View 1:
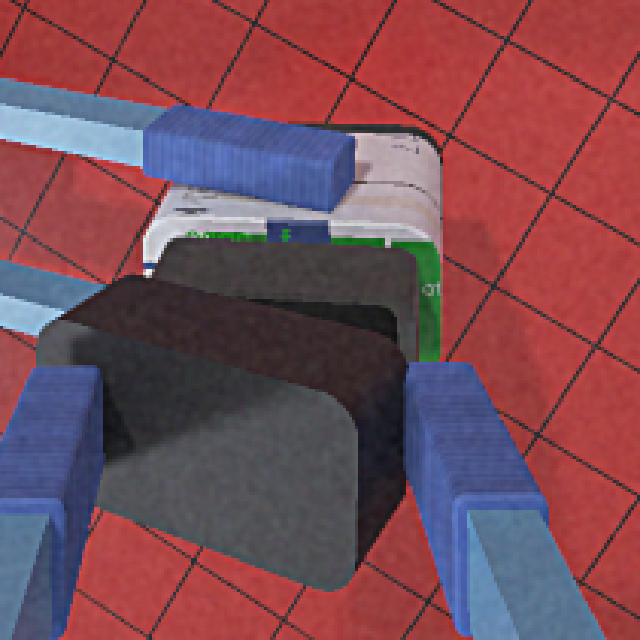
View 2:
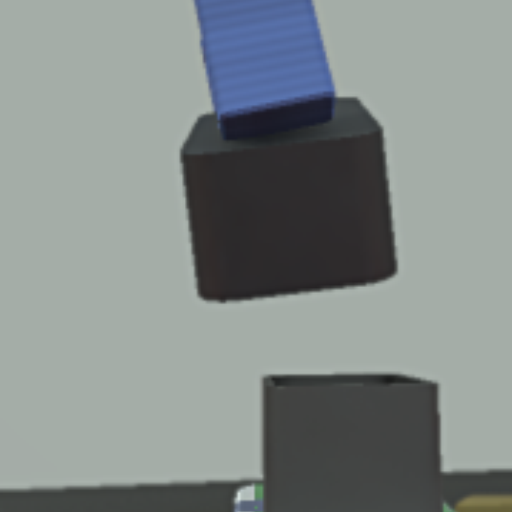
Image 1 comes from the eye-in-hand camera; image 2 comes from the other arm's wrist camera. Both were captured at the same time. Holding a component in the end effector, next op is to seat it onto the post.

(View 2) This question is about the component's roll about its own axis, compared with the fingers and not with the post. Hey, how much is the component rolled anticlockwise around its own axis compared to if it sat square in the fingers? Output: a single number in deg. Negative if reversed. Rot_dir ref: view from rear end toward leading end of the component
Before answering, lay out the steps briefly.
Across its leading end, its midline runs from x=206, y=259 to x=382, y=237
Square in the fingers, that would run from x=205, y=260 to x=381, y=237
So it's rolled about 2° clockwise
=> -2

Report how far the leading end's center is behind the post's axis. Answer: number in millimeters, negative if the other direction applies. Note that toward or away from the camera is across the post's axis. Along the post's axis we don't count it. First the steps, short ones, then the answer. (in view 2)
View 2: leading end at x=294, y=248, post at x=340, y=379
View 1: leading end at x=250, y=386, post at x=275, y=354
Let g be the gap along the axis, d the offset away from view 2's camera, and s the offset to the right in view 2
s ≈ -6.4 mm
In view 2 it looks 18.6 mm out along the axis: 1.0 g + 0.04 d = 18.6
In view 1 it looks -2.4 mm across the axis (right is positive): 0.98 d + 0.2 s = -2.4
Solving: g = 18.6 mm, d = -1.1 mm
=> -1.1

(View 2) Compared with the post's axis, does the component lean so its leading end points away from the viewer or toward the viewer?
Away

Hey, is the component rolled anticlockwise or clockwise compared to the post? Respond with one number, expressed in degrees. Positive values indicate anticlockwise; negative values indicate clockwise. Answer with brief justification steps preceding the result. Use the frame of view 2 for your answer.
Across its leading end, its midline runs from x=206, y=259 to x=382, y=237
Matched to the post, that would run from x=205, y=259 to x=382, y=237
So it's rolled about 2° clockwise
=> -2

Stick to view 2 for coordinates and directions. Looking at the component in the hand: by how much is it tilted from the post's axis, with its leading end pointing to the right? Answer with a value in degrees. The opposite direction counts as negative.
+6

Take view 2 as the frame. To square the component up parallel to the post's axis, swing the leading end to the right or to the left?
Left

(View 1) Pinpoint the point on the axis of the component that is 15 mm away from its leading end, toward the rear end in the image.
x=198, y=434

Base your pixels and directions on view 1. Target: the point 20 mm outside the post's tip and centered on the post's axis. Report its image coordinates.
x=256, y=431

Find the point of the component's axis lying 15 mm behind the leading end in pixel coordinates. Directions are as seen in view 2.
x=282, y=147

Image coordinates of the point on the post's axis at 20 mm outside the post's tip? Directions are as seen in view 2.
x=338, y=239

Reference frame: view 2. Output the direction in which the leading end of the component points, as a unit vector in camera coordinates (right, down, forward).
[0.11, 0.99, 0.11]

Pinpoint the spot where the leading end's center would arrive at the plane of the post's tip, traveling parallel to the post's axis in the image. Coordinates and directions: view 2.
x=295, y=380

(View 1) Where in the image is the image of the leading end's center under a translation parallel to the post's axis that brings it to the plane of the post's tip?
x=268, y=317

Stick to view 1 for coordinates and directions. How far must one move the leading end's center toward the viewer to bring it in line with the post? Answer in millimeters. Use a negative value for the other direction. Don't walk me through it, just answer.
-6.0

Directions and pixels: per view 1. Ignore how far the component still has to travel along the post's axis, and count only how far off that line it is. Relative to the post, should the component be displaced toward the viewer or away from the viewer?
Away from the viewer
